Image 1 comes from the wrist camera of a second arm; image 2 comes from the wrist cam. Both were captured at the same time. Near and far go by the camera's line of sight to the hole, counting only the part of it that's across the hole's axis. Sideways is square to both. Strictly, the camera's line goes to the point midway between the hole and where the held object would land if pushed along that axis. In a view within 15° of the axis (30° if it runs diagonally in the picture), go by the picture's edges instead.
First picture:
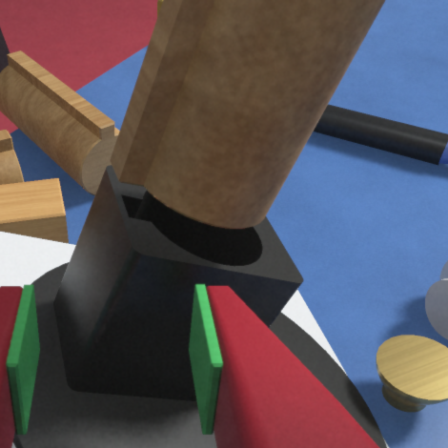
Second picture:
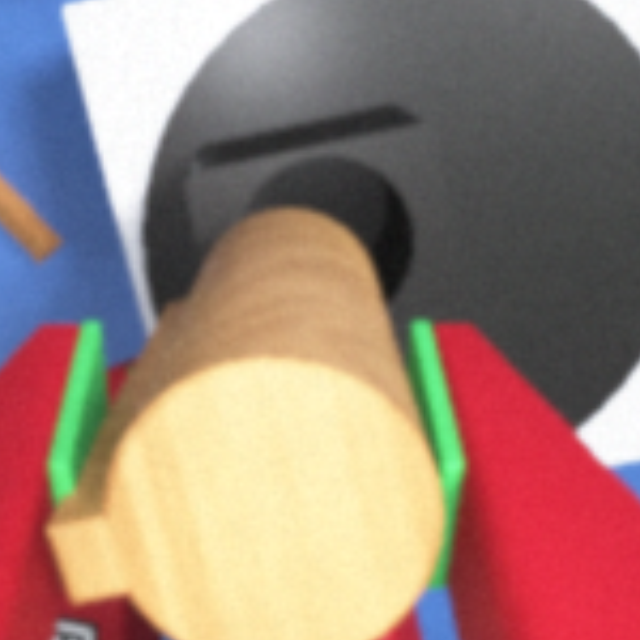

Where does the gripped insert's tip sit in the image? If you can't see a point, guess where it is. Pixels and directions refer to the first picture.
(199, 188)

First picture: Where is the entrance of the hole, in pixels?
(203, 222)

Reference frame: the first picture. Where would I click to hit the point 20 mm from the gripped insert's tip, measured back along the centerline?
(238, 103)

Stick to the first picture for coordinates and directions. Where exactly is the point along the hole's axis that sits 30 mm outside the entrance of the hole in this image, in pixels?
(265, 110)

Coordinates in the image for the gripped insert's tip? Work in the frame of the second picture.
(287, 298)

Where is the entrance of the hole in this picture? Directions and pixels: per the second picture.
(326, 246)

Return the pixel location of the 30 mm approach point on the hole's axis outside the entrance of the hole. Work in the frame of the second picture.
(338, 283)

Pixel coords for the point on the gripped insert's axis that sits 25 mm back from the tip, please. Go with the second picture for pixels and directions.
(285, 333)

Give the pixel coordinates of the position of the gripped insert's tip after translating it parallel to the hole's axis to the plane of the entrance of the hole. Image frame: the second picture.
(285, 283)

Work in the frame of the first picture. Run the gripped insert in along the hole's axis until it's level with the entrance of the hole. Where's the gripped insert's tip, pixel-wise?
(178, 229)

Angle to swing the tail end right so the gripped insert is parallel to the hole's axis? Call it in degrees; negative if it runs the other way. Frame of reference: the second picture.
3

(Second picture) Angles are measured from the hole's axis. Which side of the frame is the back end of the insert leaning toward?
Left

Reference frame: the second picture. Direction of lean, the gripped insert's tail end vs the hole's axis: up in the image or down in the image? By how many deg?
1 degree up

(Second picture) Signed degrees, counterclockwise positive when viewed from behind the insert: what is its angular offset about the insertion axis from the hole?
+2

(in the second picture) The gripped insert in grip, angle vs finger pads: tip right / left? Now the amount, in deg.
2 degrees right

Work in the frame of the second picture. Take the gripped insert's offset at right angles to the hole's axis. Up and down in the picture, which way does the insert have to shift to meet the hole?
Up

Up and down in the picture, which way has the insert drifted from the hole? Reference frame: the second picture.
Down

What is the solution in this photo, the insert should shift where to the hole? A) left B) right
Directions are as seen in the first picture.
B

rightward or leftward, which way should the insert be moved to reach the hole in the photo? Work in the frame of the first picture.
rightward
